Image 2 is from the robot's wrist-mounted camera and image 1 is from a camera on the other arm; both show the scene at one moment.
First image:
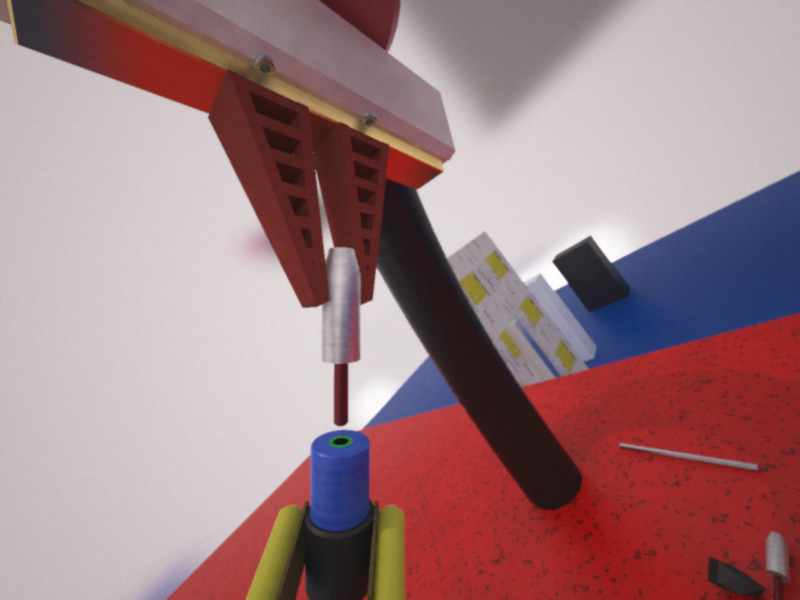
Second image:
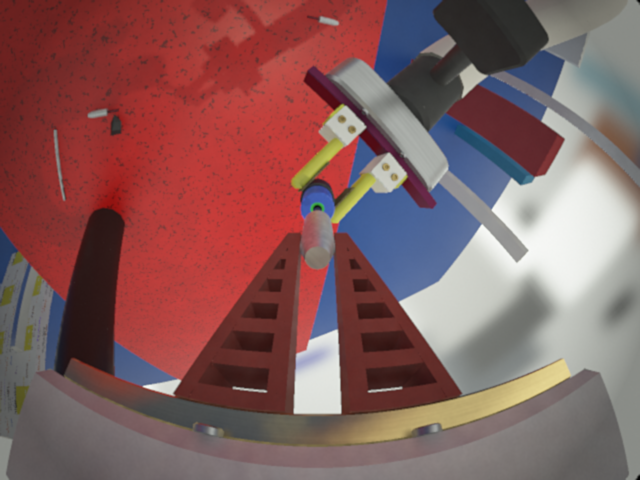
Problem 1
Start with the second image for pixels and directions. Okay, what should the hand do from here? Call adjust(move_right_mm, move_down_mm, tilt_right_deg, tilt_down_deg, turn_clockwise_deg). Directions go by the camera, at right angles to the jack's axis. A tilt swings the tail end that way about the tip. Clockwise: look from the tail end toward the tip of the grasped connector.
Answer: adjust(0.0, 0.1, 0, 0, 0)
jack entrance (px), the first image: [340, 441]
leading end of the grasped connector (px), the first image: [340, 424]
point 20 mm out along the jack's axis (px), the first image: [340, 369]
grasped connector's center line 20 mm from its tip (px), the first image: [341, 352]
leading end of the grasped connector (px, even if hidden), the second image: [317, 211]
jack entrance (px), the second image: [317, 209]
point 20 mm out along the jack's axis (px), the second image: [317, 221]
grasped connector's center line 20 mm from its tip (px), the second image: [317, 225]
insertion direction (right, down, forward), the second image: [0.00, -0.36, 0.93]
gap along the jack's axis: 5 mm
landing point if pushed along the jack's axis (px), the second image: [317, 208]
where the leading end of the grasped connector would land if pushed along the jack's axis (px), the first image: [340, 441]
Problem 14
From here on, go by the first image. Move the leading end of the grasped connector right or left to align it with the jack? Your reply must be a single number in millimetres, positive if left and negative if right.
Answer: 0
